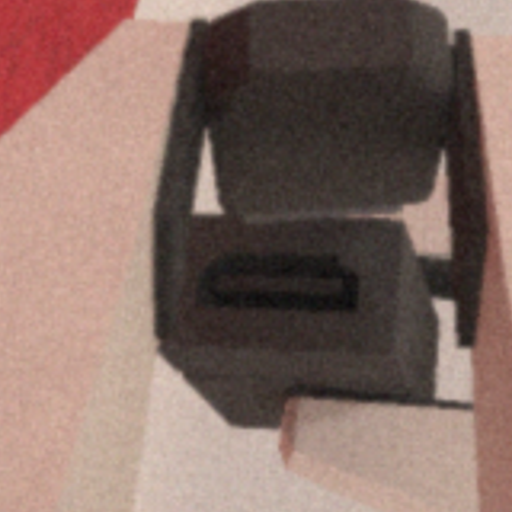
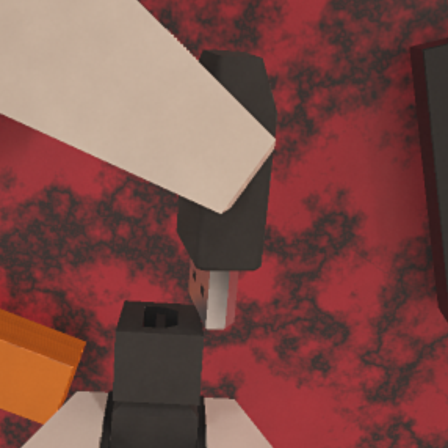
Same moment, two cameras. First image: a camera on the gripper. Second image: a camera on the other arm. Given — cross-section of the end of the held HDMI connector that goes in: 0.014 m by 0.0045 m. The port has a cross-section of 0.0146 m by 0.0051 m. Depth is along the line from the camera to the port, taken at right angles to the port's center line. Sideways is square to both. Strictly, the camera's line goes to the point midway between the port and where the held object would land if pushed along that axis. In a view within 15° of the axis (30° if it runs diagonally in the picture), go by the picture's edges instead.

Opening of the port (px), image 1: (278, 281)
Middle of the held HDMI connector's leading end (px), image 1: (322, 194)
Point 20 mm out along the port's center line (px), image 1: (230, 205)
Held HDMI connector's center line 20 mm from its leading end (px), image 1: (326, 112)
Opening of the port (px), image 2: (160, 316)
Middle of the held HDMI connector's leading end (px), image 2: (211, 310)
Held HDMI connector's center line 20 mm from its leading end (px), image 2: (222, 173)
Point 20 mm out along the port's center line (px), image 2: (168, 181)
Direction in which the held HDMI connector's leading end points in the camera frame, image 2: [-0.07, 0.91, 0.41]
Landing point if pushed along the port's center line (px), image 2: (210, 324)
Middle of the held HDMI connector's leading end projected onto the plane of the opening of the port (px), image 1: (326, 202)

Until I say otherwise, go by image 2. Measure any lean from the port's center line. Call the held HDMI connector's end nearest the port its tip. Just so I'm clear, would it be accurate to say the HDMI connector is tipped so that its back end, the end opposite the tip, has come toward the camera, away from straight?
Yes

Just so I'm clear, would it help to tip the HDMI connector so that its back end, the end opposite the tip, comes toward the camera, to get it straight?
No

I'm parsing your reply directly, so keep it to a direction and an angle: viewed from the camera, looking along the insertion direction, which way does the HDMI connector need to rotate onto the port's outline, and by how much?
clockwise 9°

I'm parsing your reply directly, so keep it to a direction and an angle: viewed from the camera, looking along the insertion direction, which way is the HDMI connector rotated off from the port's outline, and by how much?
counterclockwise 9°

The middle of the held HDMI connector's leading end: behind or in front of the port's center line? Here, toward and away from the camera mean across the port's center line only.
In front

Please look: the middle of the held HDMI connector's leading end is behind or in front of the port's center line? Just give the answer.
In front
